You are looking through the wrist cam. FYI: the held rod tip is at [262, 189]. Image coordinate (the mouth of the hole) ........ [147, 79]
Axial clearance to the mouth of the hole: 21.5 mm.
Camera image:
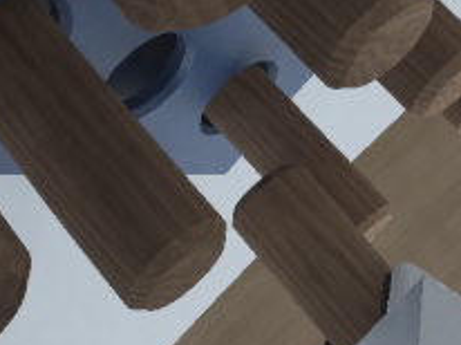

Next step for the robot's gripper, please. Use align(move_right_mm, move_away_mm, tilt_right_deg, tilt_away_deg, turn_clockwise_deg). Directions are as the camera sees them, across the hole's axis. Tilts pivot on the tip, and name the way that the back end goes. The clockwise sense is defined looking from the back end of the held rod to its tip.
align(-1.5, -2.4, 2, -4, 0)
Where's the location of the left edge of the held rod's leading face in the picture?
[234, 213]
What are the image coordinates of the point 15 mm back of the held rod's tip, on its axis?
[338, 279]
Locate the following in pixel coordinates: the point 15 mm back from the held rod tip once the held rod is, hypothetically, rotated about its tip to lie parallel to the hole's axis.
[341, 275]
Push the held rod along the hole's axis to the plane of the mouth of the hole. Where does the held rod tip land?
[161, 78]
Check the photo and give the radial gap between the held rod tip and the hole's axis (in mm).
3
